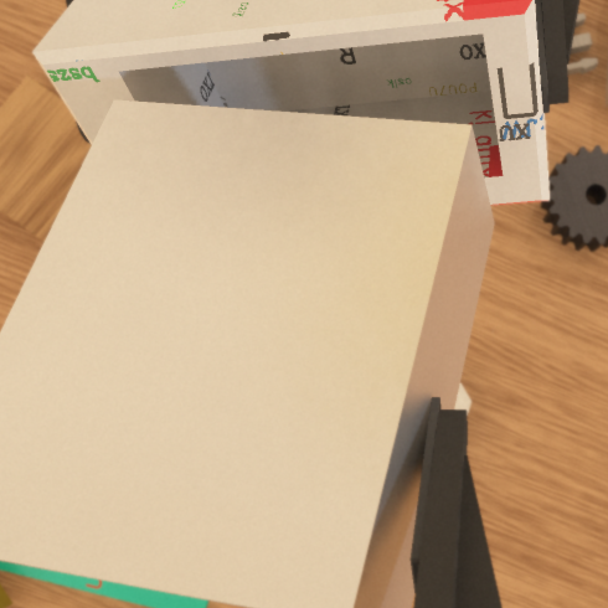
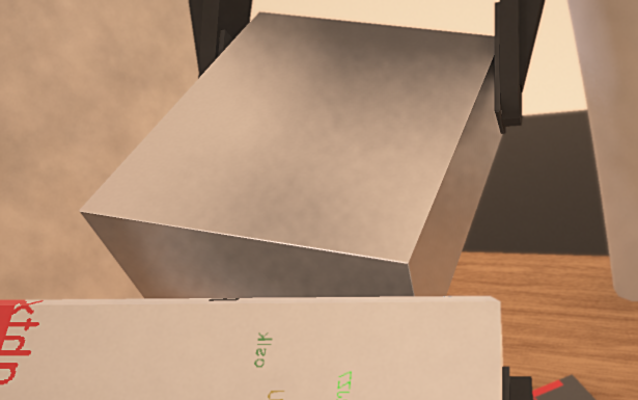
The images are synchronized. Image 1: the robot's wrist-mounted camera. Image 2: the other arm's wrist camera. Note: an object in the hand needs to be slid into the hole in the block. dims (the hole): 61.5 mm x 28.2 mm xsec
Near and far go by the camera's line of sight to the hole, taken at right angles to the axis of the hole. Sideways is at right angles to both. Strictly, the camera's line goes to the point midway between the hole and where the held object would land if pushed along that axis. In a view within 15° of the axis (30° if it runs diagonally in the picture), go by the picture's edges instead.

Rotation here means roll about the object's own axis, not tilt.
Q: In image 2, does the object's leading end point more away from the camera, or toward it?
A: toward
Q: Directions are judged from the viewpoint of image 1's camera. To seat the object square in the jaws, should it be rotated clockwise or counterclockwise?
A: clockwise
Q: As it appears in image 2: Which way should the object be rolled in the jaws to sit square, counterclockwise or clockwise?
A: counterclockwise
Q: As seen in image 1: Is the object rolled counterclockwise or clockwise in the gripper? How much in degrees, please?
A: 7 degrees counterclockwise
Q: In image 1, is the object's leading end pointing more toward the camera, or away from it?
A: away
